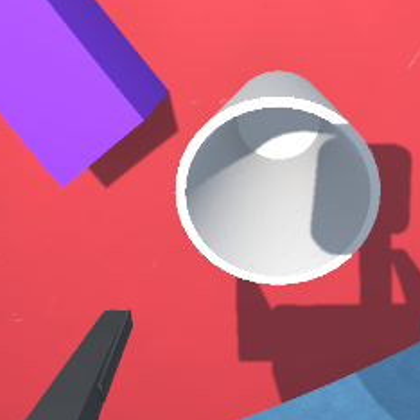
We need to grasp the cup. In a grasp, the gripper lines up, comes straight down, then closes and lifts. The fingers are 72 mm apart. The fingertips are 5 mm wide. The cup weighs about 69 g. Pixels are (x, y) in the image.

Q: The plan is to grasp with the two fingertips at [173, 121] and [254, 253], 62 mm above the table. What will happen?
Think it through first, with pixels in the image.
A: Way in: clear.
The fingers overlap it by 44 mm from their tips.
They meet a corner or a slope.
That's too steep for friction to hold.
Answer: It slips out as the fingers close.
